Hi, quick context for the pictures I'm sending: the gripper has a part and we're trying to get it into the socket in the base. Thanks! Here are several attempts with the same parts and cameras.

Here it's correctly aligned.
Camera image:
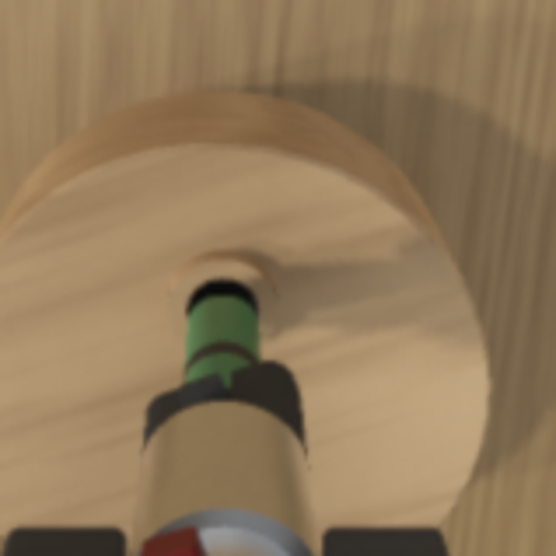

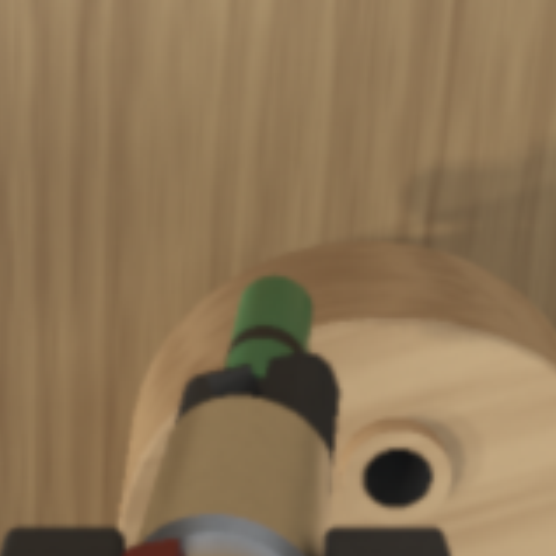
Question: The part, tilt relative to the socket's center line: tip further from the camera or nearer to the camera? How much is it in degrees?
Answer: 3° nearer

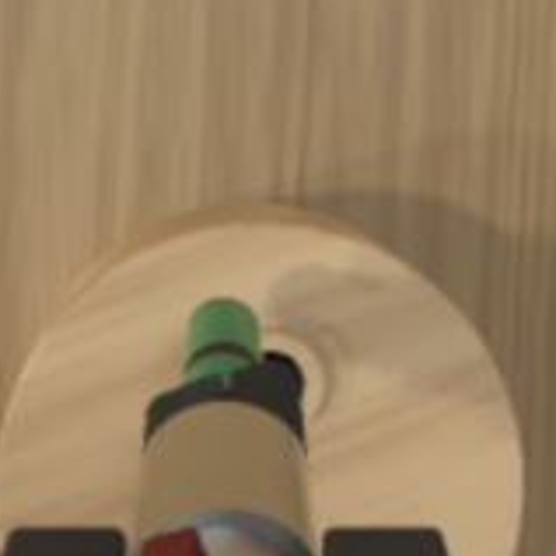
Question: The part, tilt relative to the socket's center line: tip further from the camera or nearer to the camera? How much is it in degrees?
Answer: 13° nearer

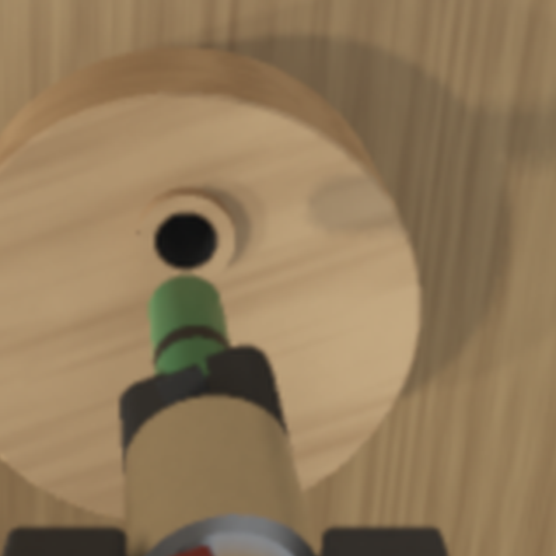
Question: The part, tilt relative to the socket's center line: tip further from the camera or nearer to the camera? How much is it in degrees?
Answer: 2° nearer

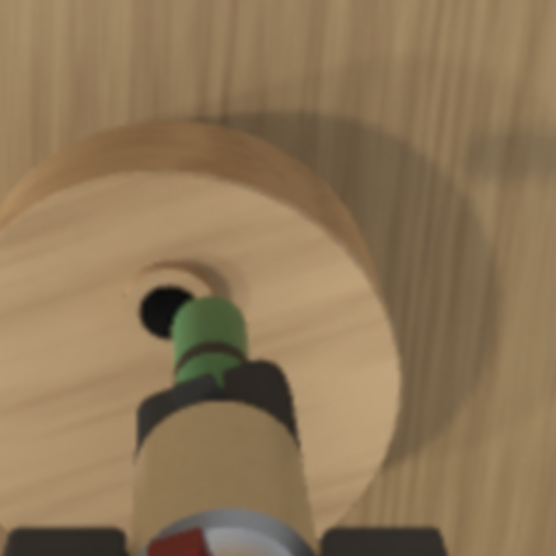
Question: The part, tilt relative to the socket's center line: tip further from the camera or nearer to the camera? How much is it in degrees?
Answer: 0°

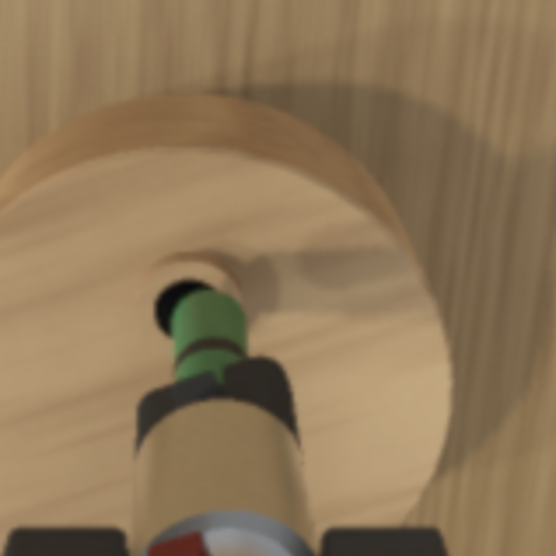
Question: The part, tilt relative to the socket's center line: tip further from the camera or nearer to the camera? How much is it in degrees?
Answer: 1° nearer

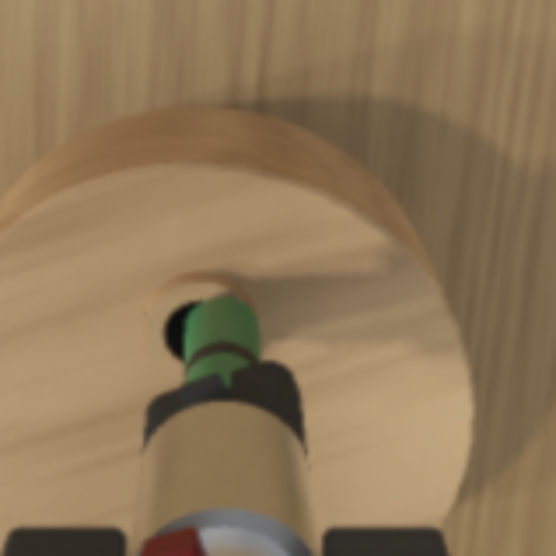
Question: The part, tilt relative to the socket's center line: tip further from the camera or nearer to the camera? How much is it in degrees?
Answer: 0°
